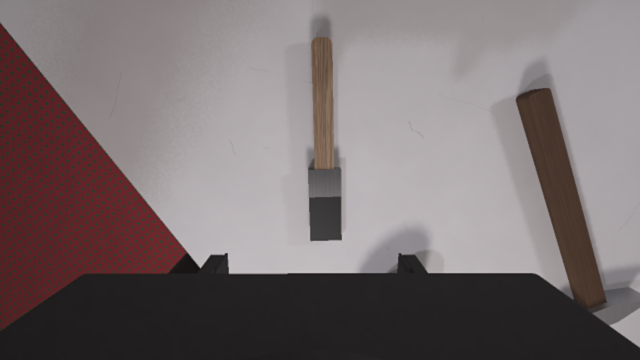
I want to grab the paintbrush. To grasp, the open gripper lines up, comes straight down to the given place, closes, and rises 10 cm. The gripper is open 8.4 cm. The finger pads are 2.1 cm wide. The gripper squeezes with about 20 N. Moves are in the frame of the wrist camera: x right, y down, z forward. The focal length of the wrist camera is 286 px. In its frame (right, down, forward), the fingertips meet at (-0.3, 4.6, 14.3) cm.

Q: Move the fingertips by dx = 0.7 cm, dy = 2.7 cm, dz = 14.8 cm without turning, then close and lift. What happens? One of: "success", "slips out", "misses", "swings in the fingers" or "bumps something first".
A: misses
